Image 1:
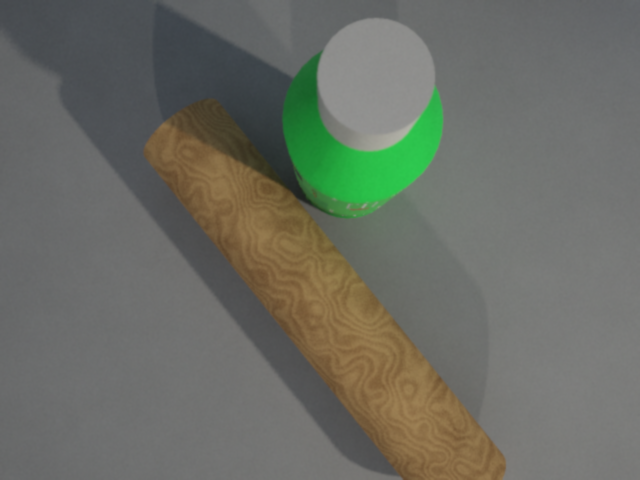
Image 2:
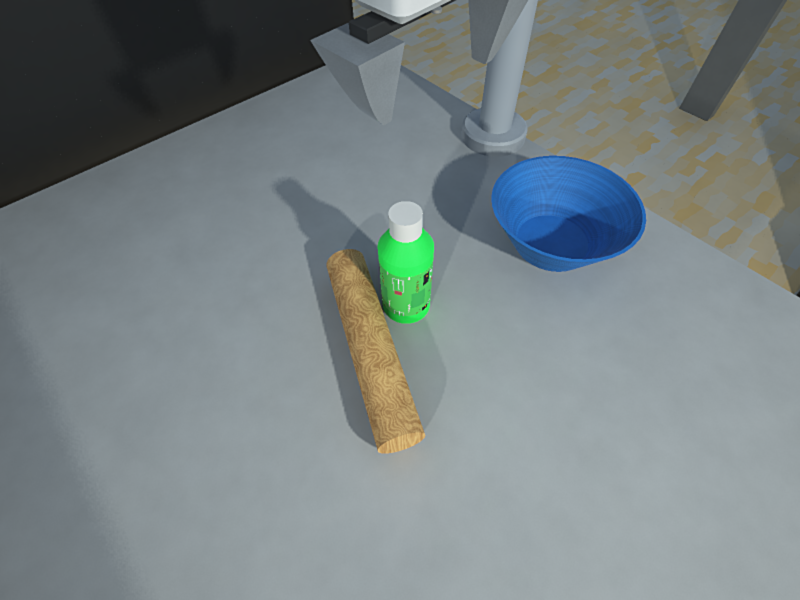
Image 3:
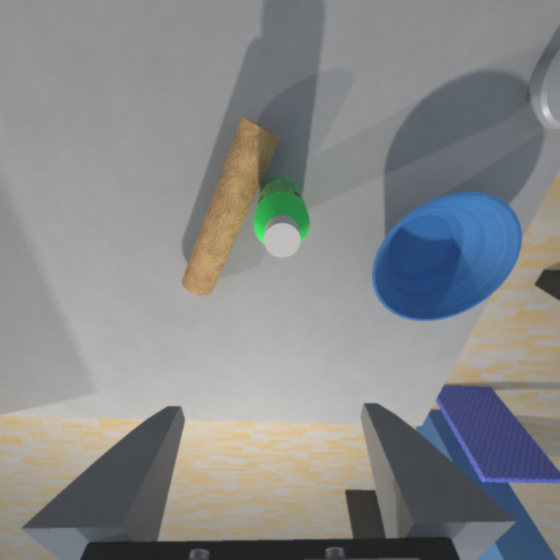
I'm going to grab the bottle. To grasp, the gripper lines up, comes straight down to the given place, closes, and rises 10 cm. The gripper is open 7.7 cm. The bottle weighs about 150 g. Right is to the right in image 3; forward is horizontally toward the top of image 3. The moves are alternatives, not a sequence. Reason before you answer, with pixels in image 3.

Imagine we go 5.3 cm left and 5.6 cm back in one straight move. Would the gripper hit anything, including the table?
Path of the gripper's tip: [272, 411] to [174, 476]
Height above the table: 25.3 cm to 25.3 cm
Nothing is in the way.
Answer: No

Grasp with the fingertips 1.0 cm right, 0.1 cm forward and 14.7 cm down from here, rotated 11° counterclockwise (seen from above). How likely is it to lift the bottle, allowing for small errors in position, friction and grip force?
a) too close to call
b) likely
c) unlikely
Open fingertips: [245, 268] and [328, 251]
Their height above the table: 10.6 cm
Way in: clear.
Between the pads: nothing. They close 0.7 cm to the side of it.
Answer: c

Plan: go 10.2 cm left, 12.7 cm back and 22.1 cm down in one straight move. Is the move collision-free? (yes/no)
Path of the gripper's tip: [272, 411] to [202, 319]
Height above the table: 25.3 cm to 3.2 cm
Nothing is in the way.
Answer: yes
